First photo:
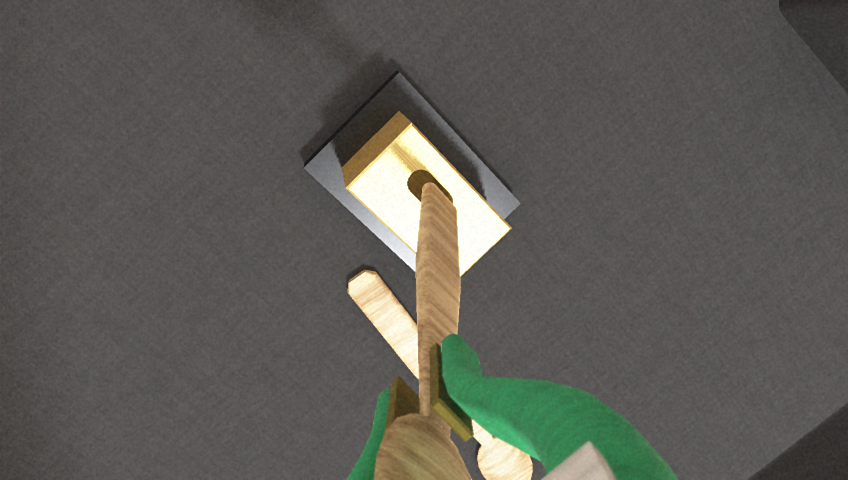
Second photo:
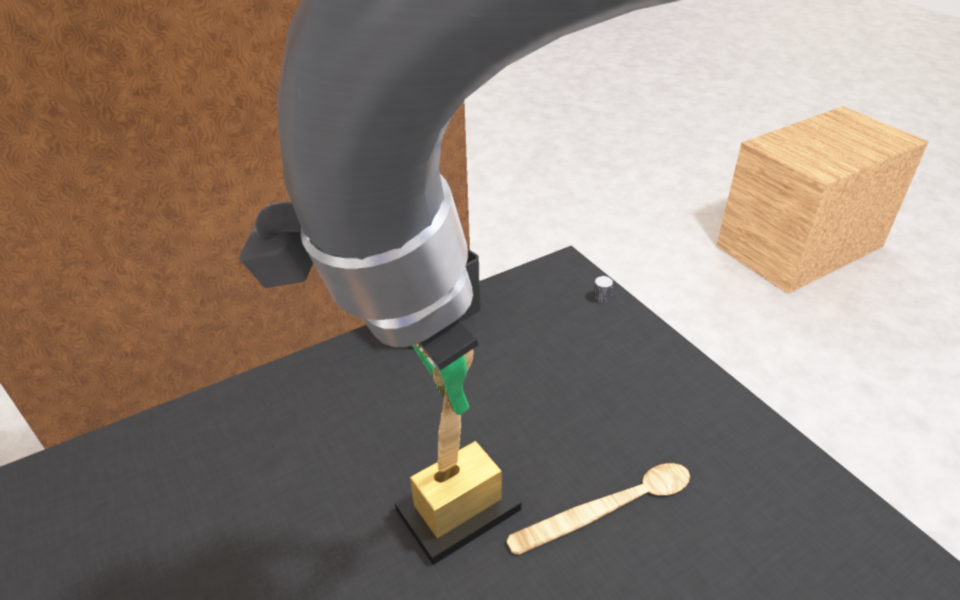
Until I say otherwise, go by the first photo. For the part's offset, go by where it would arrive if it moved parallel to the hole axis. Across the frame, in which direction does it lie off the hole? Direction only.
right
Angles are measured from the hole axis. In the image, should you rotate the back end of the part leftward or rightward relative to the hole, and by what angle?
Rightward, 11.6°
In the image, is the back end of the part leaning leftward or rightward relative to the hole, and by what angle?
Leftward, 11.6°
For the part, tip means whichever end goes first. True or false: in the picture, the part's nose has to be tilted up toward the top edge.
False
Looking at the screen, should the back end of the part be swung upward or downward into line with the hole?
upward
